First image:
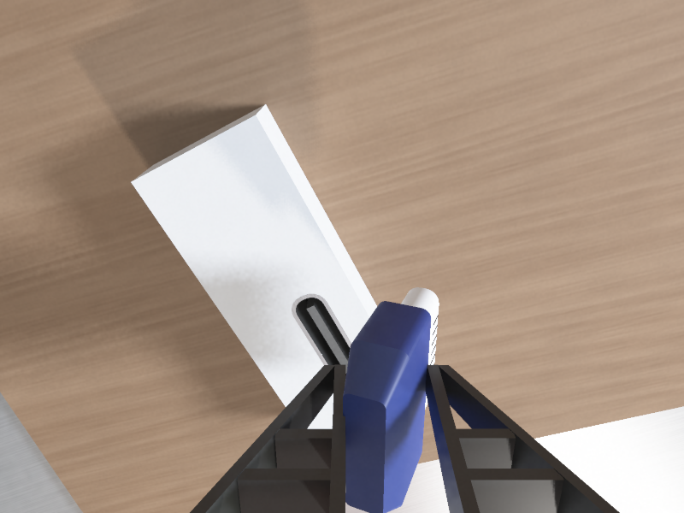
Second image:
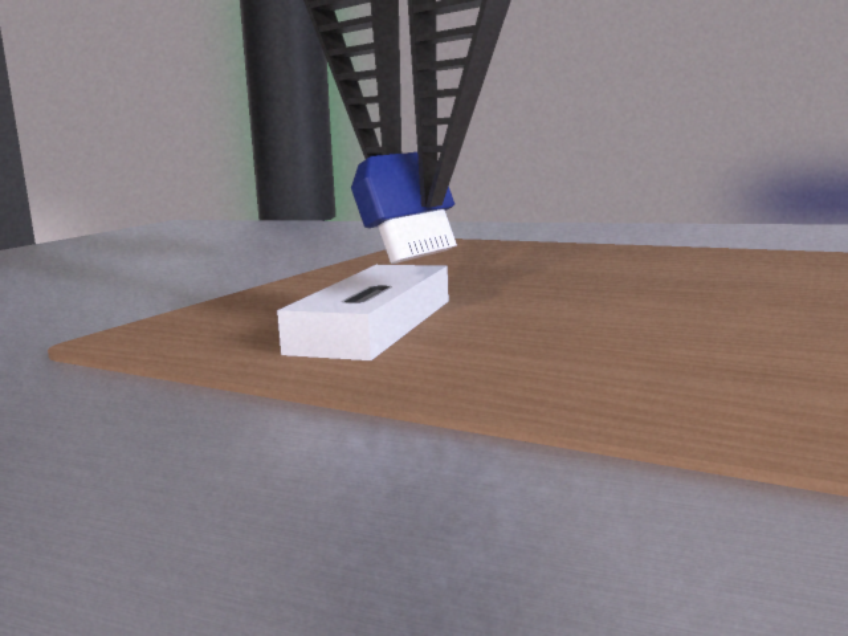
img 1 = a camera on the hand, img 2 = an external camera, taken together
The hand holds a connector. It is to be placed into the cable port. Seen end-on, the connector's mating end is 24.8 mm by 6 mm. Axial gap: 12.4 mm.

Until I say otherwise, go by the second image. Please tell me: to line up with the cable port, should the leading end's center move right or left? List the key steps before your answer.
Leading end at (425, 254), cable port at (367, 294)
Gap along the axis ≈ 12.4 mm
Pushed straight in, it lands at (426, 296)
Its miss has a component of 58.7 px right
Scale that way ≈ 3.35 px/mm
Offset = 58.7 / 3.35 = 17.5 mm
=> left
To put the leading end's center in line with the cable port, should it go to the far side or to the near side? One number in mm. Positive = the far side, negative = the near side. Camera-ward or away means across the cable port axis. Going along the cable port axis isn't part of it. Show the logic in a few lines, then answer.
The second image: leading end at (425, 254), cable port at (367, 294)
The first image: leading end at (420, 344), cable port at (331, 344)
Let g be the gap along the axis, d the offset away from the second image's camera, and s the offset to the right in the second image
s ≈ 17.5 mm
In the second image it looks 10.5 mm out along the axis: 0.98 g + 0.2 d - 0.01 s = 10.5
In the first image it looks 16.7 mm across the axis (right is positive): -0.77 d + 0.63 s = 16.7
Solving: g = 12.4 mm, d = -7.4 mm
=> +7.4
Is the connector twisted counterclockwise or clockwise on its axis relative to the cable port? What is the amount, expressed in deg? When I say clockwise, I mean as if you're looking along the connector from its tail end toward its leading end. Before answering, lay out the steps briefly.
Across its leading end, its midline runs from (394, 262) to (453, 247)
Matched to the cable port, that would run from (409, 255) to (438, 253)
So it's rolled about 27° clockwise
=> 27° clockwise
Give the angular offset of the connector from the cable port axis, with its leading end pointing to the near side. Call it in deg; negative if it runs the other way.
+16
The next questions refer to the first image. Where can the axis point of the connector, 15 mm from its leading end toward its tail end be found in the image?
(395, 393)
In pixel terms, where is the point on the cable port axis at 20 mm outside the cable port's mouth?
(329, 405)
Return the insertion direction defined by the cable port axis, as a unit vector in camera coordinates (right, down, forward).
[0.01, -0.41, 0.91]
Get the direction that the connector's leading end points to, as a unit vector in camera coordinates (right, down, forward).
[0.39, -0.40, 0.83]
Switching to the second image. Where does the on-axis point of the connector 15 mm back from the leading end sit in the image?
(408, 206)
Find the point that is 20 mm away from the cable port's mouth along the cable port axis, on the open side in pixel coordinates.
(363, 228)
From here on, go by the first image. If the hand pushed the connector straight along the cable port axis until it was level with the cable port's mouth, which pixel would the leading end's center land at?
(412, 311)
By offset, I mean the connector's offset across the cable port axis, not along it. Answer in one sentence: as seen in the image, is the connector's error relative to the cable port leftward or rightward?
Its error is rightward.
